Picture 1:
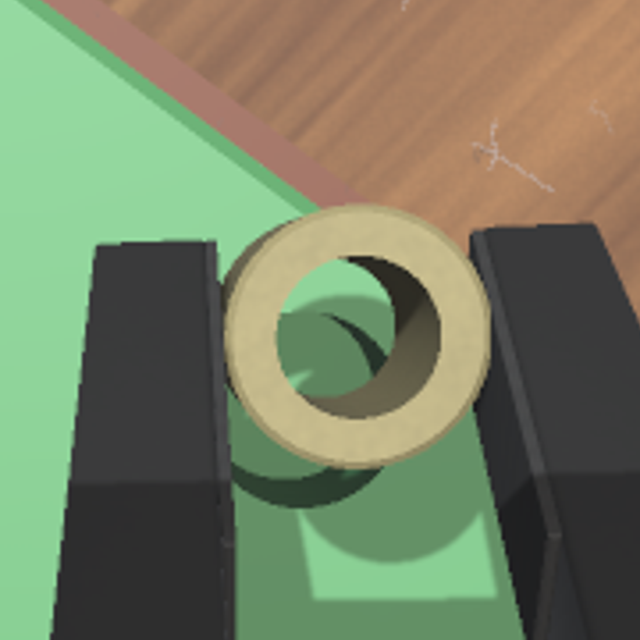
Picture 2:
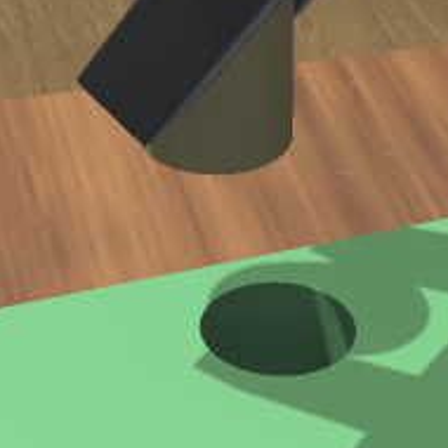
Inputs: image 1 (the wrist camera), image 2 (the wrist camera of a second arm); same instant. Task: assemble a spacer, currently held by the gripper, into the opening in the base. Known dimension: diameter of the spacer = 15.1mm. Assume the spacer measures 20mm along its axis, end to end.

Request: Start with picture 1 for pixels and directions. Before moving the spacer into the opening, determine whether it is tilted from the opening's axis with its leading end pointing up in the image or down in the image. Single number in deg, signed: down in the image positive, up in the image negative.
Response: 0.0
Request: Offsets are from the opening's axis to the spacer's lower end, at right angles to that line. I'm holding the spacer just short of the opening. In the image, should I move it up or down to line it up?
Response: down
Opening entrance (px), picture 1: (301, 410)
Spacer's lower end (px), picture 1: (324, 328)
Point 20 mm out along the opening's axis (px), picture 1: (321, 431)
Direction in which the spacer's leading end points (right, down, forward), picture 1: [0.09, -0.10, 0.99]
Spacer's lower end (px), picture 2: (214, 133)
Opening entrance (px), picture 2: (277, 327)
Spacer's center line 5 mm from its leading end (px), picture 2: (214, 90)
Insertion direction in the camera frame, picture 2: [0.13, 0.87, 0.48]
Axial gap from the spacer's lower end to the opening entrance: 21.2 mm
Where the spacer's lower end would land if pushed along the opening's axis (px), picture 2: (217, 303)
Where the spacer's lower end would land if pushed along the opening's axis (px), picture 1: (303, 320)
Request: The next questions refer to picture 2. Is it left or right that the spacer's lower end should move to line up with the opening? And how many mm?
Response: 5.9 mm right
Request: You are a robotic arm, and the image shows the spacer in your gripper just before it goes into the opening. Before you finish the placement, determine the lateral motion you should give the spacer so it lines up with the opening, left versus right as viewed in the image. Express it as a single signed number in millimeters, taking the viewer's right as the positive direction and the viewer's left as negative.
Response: +5.9 mm
